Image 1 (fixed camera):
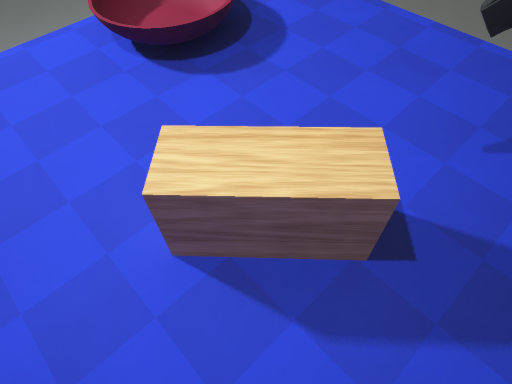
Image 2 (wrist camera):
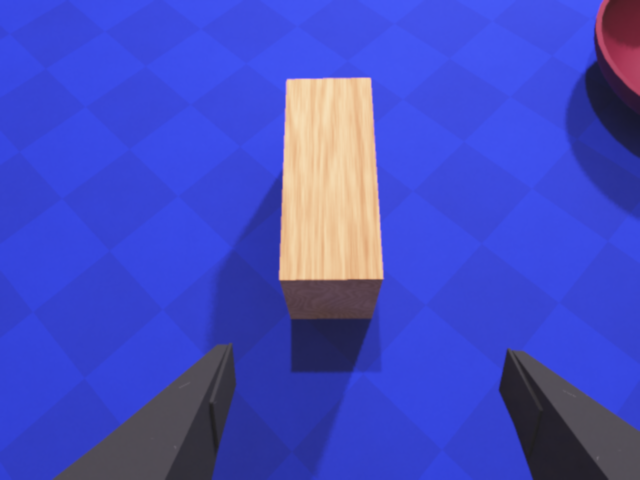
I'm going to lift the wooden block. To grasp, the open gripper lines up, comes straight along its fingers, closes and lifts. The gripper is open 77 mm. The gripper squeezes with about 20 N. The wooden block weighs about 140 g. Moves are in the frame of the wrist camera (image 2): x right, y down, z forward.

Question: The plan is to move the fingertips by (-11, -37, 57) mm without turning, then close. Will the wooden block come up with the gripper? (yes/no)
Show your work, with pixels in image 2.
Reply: Open fingertips: (233, 237) and (421, 240)
Their height above the table: 53 mm
Way in: clear.
The fingers overlap it by 13 mm from their tips.
Width at the pads: 39 mm
Once gripped, the pads press on it head-on.
Weight: about 140 g
Center of mass: (329, 200)
The pads can hold that.
Answer: yes

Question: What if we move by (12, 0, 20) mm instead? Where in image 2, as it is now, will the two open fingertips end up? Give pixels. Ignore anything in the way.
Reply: (281, 347) and (514, 352)
